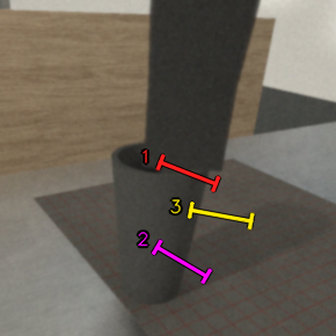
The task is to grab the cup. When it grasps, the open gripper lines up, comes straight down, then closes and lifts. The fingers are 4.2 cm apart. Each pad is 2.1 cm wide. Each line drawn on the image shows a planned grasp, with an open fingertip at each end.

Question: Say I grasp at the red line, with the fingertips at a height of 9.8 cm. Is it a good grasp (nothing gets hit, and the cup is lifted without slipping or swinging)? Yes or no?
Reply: Yes
